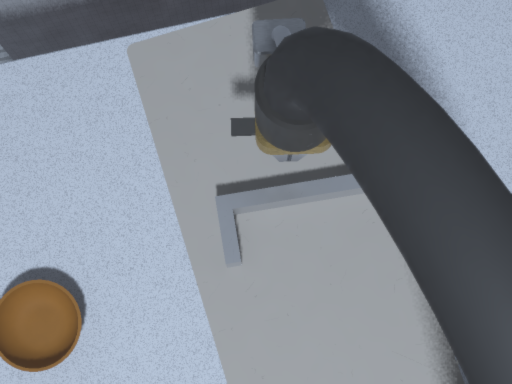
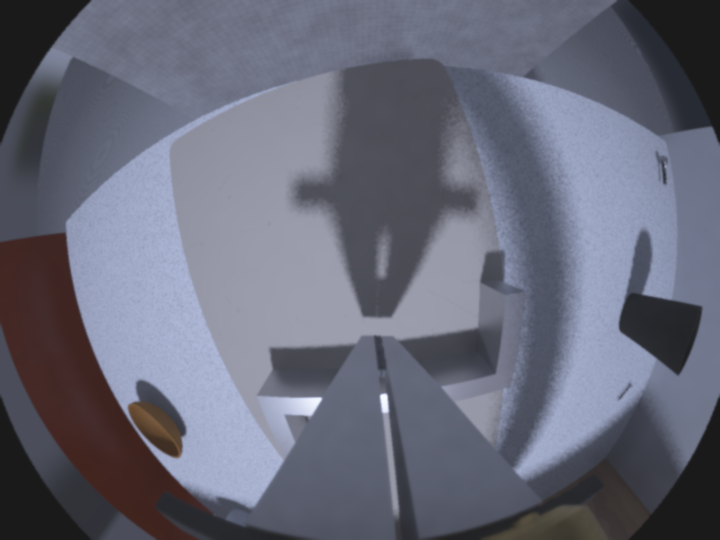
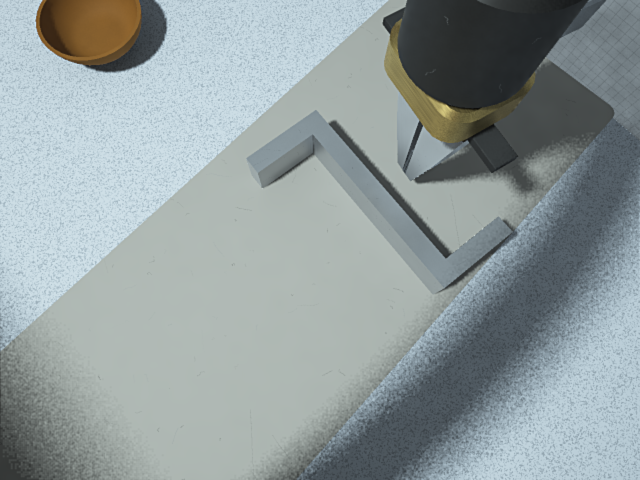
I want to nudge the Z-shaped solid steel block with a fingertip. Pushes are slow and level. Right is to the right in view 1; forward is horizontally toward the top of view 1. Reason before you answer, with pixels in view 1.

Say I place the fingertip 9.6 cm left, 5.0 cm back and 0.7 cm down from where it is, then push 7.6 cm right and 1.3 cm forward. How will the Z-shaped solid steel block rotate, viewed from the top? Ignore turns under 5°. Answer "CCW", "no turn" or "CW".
Center of mass: (298, 193)
Path: (190, 210) to (267, 197)
Looking along the push, its line passes 0.3 cm left of the center of mass.
That leaves almost no lever to turn it.
Answer: no turn
